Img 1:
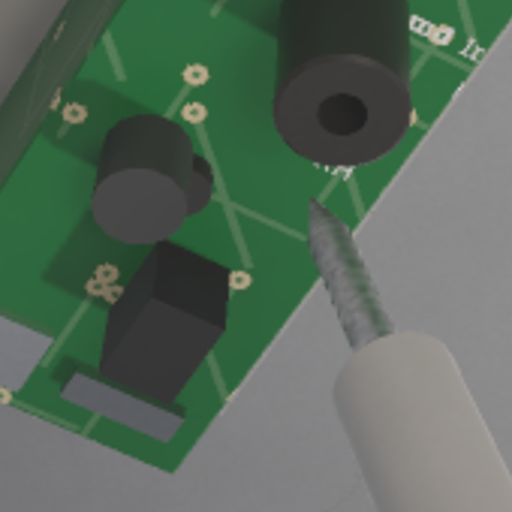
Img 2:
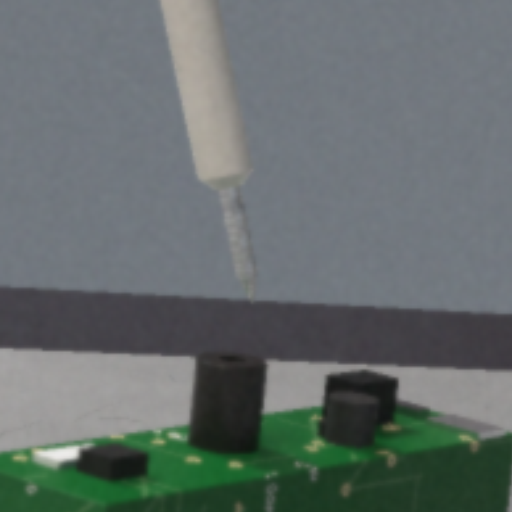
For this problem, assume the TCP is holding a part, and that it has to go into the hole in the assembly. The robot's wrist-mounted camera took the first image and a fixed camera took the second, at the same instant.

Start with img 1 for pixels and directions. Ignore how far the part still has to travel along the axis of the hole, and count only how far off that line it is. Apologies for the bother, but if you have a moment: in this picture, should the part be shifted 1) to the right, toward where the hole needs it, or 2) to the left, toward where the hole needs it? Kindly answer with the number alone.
1

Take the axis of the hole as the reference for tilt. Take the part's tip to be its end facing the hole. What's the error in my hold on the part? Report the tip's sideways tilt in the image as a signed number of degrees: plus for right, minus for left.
-17°

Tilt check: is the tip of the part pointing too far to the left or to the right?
left

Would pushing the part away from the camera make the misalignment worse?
Yes

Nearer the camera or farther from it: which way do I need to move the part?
Nearer the camera.

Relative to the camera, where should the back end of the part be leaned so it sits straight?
Away from the camera

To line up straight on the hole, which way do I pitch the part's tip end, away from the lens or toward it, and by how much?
Toward the lens, 3°
